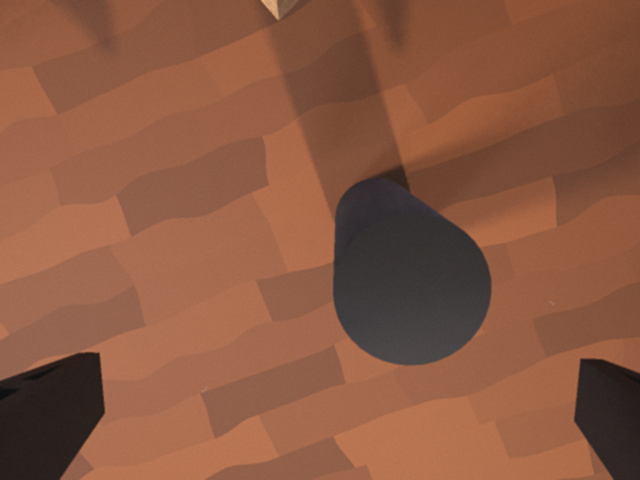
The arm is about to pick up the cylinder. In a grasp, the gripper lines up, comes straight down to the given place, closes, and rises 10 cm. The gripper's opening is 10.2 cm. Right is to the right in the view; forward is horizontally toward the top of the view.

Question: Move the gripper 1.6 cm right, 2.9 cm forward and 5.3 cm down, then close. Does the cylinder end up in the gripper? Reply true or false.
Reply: true

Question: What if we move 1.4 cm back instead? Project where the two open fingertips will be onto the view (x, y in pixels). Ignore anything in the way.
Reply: (107, 439) and (570, 447)

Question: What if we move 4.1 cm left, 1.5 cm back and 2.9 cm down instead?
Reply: (9, 382) and (372, 388)

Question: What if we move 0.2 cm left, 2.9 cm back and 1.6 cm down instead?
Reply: (130, 458) and (527, 465)

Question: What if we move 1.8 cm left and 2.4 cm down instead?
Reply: (75, 339) and (461, 343)
